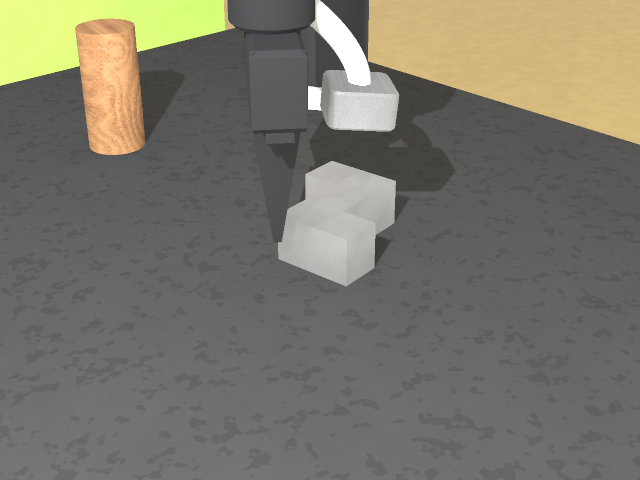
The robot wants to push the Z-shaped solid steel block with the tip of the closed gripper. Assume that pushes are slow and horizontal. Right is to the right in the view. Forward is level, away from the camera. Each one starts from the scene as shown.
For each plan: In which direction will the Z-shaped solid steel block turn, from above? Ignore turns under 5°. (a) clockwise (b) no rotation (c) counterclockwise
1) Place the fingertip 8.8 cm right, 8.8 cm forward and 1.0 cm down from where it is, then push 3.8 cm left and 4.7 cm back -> a
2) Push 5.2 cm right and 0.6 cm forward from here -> c
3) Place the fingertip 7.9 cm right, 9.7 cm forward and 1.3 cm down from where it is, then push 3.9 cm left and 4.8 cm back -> b
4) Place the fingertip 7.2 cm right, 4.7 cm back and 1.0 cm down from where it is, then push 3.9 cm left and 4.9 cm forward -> a
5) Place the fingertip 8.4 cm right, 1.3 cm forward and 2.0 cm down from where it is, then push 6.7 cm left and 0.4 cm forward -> a
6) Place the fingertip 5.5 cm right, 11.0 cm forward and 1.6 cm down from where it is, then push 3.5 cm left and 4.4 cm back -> c
